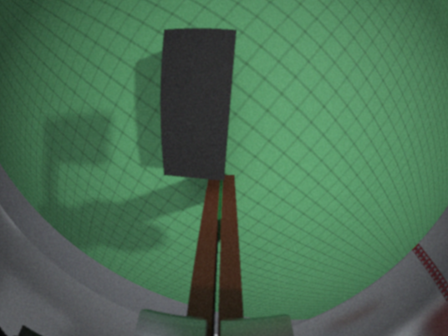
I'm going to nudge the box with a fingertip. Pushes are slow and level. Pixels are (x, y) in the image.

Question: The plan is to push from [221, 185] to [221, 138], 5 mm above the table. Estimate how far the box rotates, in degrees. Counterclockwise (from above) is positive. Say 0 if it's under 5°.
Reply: 7
